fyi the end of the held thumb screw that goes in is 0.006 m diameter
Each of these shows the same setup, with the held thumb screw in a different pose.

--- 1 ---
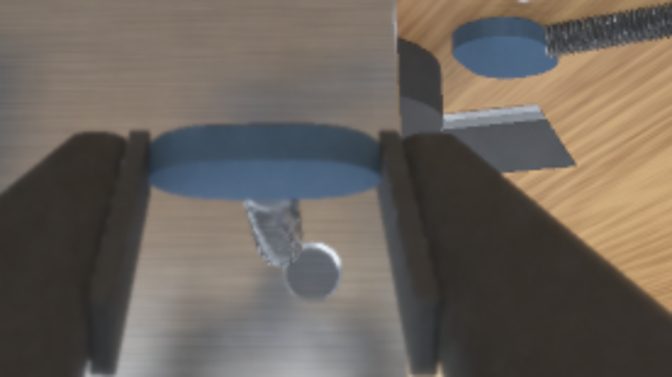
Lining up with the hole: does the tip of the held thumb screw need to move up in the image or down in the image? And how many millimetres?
0.8 mm down

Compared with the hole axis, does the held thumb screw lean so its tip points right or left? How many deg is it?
2° right

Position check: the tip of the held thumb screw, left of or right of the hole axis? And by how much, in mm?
4.2 mm left

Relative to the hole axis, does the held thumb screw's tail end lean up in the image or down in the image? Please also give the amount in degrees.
1° down
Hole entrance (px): [312, 272]
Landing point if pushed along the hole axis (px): [280, 266]

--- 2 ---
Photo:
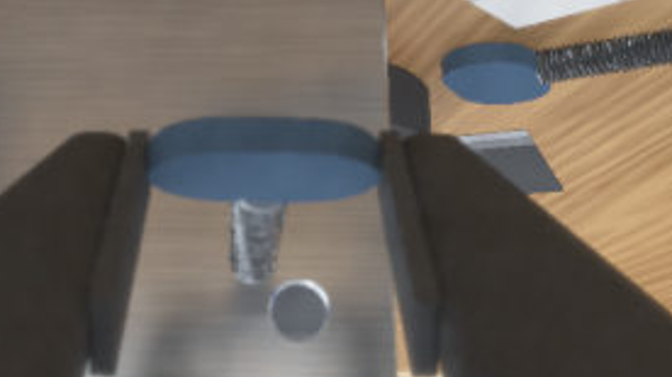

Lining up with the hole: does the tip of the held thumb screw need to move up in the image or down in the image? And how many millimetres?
4.4 mm down

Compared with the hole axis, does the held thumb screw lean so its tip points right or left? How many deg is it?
2° left

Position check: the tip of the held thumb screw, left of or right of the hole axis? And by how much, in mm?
5.9 mm left

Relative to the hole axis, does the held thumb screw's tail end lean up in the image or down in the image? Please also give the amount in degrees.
2° up
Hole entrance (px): [298, 310]
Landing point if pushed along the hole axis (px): [253, 276]
